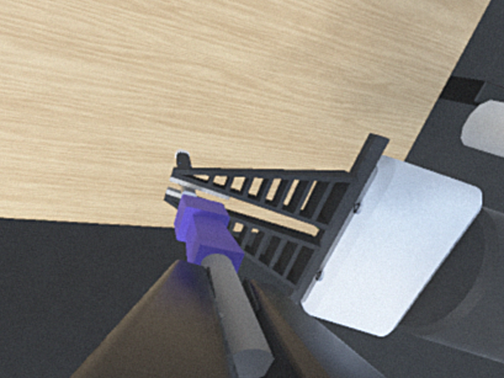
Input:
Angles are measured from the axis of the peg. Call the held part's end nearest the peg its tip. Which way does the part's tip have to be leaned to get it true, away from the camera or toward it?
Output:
Away
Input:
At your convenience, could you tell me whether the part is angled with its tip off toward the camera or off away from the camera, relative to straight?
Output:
Toward
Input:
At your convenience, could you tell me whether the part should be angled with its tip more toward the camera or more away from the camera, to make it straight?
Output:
Away
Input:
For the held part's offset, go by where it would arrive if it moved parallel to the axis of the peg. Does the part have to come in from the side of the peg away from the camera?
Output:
No
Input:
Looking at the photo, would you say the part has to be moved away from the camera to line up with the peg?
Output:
Yes
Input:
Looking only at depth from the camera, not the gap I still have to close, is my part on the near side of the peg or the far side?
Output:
It's on the near side.
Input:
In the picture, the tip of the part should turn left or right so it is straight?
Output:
right
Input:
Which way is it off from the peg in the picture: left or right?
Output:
Right
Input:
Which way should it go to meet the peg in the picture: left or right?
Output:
Left
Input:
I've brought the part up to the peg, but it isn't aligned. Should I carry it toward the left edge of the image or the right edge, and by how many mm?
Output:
The left edge, 2.1 mm
